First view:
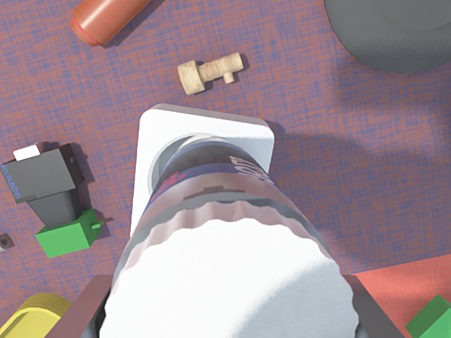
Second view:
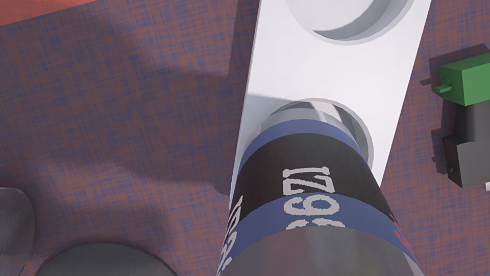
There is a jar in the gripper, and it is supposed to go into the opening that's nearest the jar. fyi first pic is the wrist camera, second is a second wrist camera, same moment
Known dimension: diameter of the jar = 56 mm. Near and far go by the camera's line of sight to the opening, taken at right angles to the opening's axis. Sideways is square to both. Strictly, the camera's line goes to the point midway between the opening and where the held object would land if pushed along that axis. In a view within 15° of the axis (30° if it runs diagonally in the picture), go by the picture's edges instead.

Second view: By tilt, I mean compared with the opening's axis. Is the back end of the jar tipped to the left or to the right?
left

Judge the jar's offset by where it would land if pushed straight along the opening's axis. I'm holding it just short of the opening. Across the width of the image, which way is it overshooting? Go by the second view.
To the left.

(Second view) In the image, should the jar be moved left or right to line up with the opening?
Right

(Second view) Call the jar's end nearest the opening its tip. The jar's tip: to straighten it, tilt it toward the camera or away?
Away, by 3°.

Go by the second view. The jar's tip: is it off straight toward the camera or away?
Toward, by 3°.

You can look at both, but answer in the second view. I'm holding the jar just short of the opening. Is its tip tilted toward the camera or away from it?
Toward the camera.
